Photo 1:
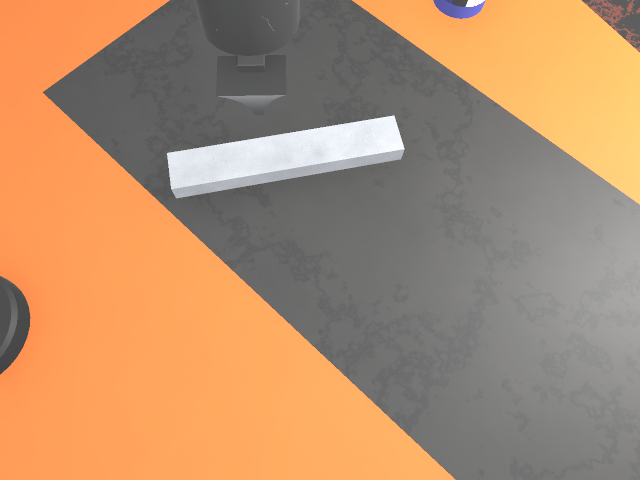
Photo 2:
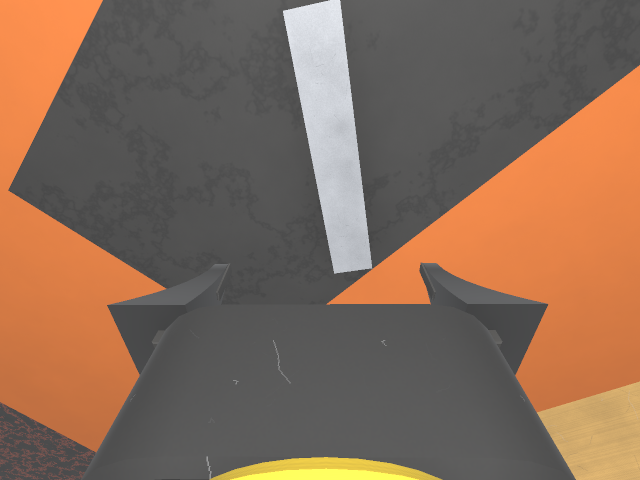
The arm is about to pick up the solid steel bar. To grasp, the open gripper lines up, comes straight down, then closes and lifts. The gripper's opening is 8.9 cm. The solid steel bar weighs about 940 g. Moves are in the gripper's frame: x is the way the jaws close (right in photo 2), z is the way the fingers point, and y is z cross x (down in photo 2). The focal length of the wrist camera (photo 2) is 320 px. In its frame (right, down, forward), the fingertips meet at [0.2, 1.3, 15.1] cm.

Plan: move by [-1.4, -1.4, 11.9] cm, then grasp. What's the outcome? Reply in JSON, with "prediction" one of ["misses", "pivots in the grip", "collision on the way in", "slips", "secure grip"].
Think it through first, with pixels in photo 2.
Open fingertips: [248, 162] and [364, 161]
Their height above the table: 1.1 cm
Way in: clear.
The fingers overlap it by 0.7 cm from their tips.
Width at the pads: 3.5 cm
Once gripped, the pads press on it about 5° from head-on.
Weight: about 940 g
Center of mass: [336, 161], 0.1 cm horizontally from the middle of where it's gripped
The pads can hold that.
Answer: {"prediction": "secure grip"}

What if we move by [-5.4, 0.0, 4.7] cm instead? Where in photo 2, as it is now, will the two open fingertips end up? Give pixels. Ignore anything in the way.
[160, 222] and [308, 221]

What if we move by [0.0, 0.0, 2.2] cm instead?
[241, 243] and [409, 242]

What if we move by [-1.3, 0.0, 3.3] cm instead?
[222, 233] and [381, 232]

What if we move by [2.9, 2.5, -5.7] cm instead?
[283, 417] and [534, 418]
